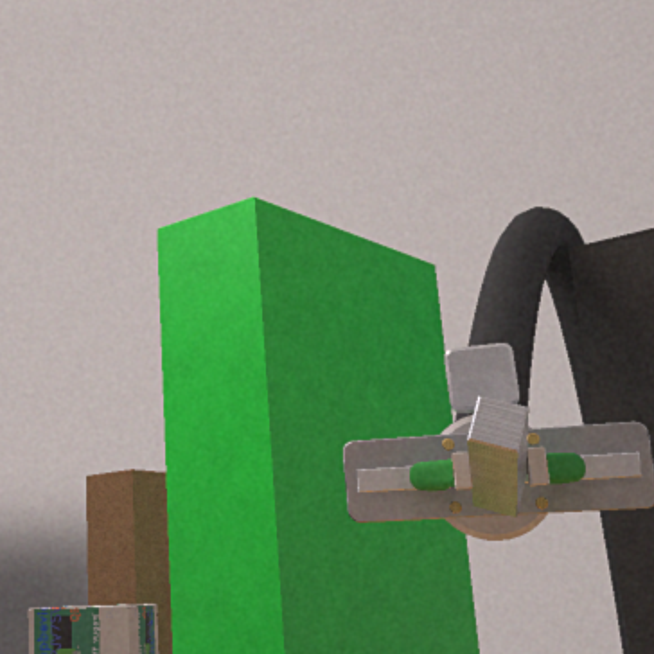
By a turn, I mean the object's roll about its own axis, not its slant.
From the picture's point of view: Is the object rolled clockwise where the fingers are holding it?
Yes
